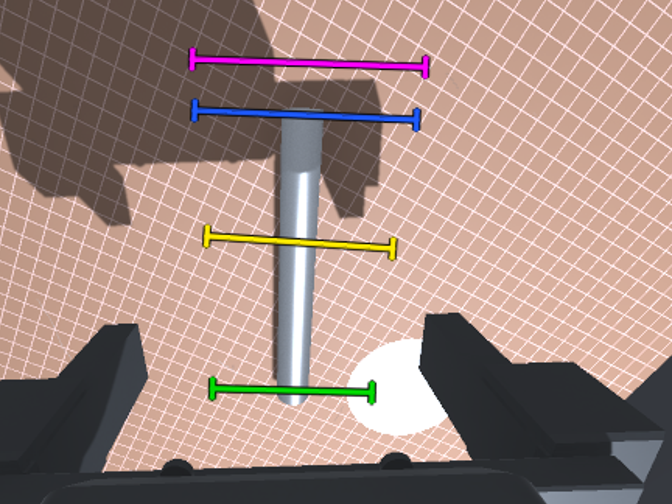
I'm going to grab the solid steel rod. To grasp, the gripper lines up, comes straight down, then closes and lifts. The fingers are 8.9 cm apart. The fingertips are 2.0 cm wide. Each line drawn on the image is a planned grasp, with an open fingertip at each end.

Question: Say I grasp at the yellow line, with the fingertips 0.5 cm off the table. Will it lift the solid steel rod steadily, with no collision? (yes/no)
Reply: yes
